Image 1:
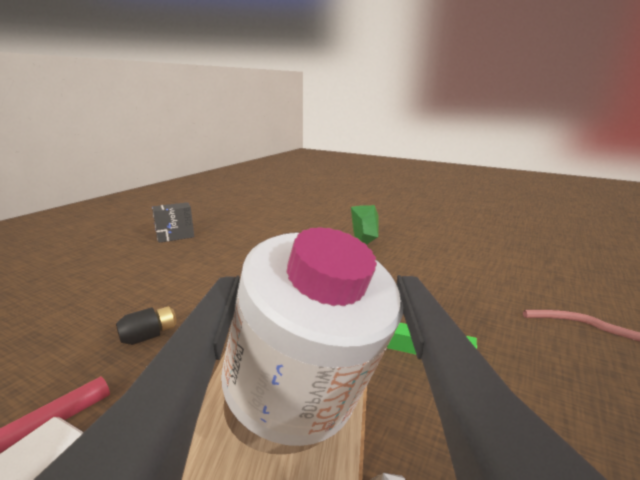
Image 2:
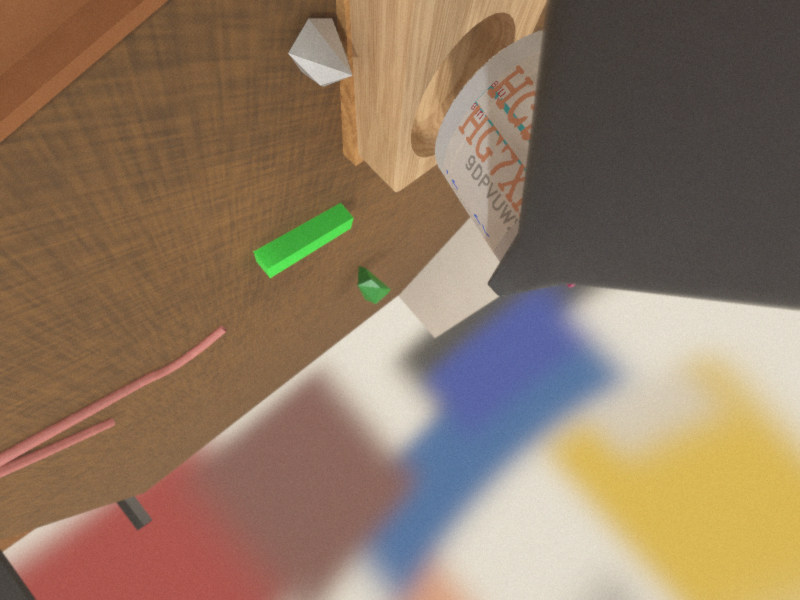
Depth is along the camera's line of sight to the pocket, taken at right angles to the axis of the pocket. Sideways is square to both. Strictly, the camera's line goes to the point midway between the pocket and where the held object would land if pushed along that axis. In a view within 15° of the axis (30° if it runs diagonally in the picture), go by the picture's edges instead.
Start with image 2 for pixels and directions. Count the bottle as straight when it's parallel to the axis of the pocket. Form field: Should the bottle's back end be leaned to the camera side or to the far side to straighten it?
The back end should be leaned 14° to the far side.
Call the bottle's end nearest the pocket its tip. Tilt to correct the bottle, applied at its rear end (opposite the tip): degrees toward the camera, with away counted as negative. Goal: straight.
-14°
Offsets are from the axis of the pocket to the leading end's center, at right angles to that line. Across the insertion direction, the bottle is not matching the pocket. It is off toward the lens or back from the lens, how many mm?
Toward the lens, 10.8 mm.
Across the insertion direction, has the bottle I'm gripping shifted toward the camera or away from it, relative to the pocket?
It has shifted toward the camera.
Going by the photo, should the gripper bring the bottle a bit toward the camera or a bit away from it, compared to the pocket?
A bit away from the camera, 10.8 mm.
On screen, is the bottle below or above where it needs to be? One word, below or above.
above
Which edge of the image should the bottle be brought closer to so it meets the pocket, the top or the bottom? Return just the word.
bottom
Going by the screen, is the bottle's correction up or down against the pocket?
The correction is down on the screen.
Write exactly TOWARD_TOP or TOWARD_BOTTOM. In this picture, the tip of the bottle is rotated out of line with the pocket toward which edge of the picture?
TOWARD_TOP
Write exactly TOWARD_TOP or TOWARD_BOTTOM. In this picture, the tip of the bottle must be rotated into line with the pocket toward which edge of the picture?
TOWARD_BOTTOM
